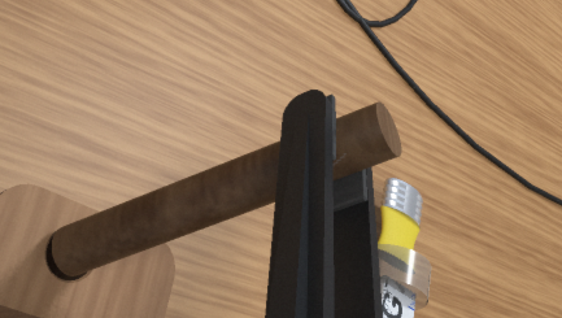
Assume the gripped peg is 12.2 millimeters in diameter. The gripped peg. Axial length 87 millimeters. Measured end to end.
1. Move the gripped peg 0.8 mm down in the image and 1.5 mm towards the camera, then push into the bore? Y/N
No. That move goes the wrong way. Swing the gripped peg's back end 22° towards the camera, pivoting on its tip. Shift the gripped peg 0.8 mm down in the image and 1.5 mm away from the camera. Then slide it straight in.
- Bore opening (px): (71, 253)
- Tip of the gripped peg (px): (70, 250)
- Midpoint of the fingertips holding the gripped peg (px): (328, 123)
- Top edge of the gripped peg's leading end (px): (62, 226)
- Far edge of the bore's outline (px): (94, 245)
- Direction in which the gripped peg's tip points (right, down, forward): [-0.88, 0.39, 0.28]
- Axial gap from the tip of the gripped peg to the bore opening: 2.4 mm
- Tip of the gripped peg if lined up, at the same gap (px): (76, 251)
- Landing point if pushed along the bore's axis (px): (65, 252)
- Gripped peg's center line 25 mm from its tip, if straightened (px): (123, 230)
